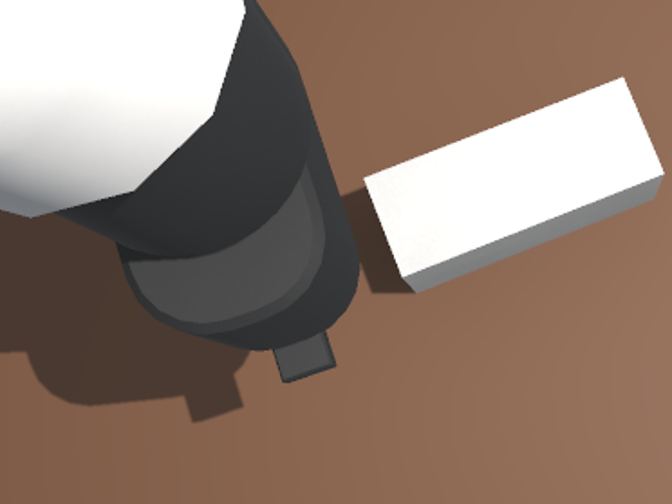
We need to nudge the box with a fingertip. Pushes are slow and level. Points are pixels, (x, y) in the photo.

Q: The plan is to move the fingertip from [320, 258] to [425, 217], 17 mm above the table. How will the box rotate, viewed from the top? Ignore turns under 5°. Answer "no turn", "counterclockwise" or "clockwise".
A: no turn
